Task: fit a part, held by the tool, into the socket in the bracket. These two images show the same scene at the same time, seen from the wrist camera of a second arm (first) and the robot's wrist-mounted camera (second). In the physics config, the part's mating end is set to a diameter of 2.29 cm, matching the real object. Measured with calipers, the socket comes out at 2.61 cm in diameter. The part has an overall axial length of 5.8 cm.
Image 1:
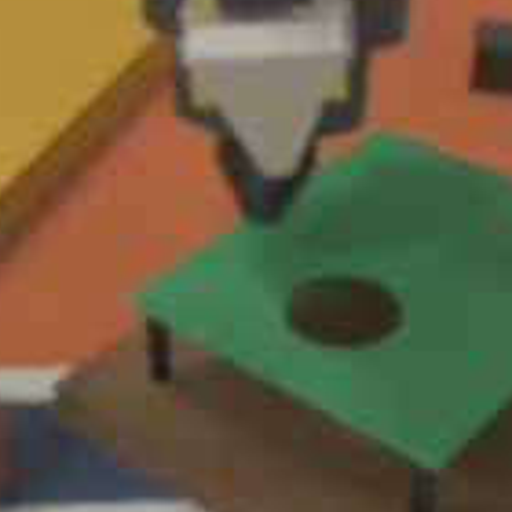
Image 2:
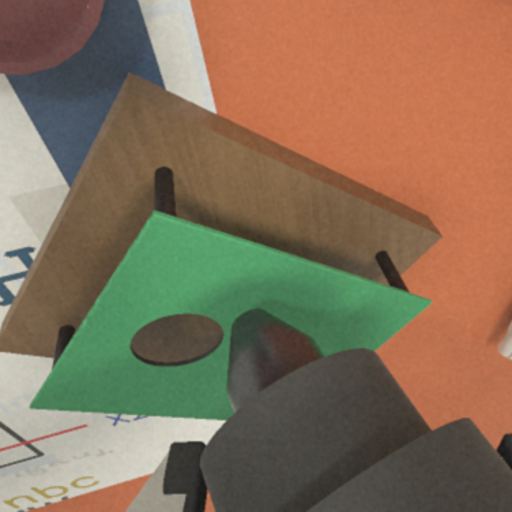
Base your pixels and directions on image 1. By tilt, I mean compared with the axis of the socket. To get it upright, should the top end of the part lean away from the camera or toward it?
toward
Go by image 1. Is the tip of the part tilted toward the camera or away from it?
toward
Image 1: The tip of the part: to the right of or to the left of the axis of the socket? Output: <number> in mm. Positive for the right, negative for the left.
-18.2
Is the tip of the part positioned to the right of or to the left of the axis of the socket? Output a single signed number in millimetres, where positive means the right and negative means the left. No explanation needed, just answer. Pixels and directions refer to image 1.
-18.2
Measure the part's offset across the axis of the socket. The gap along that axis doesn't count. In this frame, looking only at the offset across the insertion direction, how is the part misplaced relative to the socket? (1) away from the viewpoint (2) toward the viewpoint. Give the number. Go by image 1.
1
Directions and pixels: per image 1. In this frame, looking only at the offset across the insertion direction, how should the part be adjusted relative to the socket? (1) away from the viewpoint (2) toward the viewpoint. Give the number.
2
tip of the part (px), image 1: (262, 217)
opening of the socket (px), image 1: (342, 310)
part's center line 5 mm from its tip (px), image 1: (263, 196)
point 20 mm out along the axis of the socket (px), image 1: (346, 235)
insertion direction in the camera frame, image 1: [-0.01, 0.79, 0.61]
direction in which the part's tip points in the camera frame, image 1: [-0.07, 0.92, 0.40]
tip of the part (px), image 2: (248, 321)
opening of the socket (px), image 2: (178, 341)
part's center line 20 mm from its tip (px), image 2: (286, 394)
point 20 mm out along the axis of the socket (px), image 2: (182, 412)
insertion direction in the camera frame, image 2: [-0.23, -0.62, 0.75]
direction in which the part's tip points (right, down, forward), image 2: [-0.46, -0.59, 0.66]
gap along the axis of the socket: 10.4 mm
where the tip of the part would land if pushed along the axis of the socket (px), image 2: (242, 287)
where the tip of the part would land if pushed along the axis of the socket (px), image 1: (262, 254)
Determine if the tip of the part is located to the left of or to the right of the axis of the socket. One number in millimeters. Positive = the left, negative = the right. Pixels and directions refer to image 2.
-18.9
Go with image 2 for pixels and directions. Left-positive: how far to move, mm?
18.9 mm
